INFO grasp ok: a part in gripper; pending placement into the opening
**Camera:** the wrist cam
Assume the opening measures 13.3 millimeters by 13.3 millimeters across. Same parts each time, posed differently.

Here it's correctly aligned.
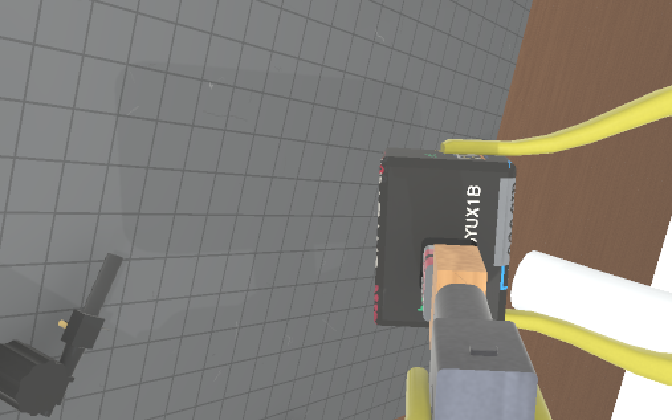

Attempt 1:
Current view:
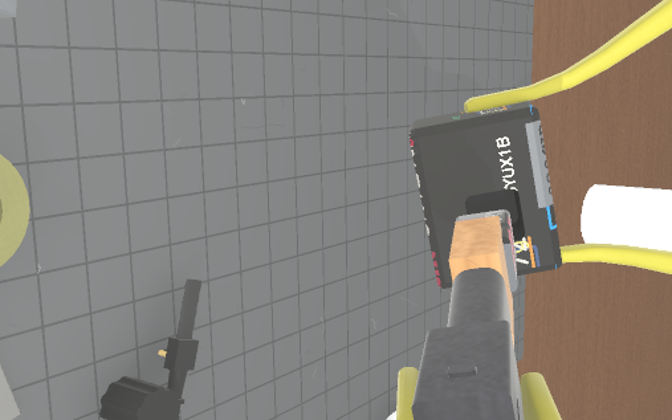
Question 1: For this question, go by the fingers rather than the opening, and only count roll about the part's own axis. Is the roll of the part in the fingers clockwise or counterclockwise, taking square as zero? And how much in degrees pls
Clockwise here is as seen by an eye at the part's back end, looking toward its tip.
14° counterclockwise

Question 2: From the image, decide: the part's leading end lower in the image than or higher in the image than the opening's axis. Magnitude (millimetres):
1 mm lower

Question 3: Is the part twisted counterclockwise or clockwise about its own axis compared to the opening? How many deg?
1° clockwise

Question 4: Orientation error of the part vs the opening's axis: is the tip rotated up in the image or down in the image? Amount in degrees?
5° up
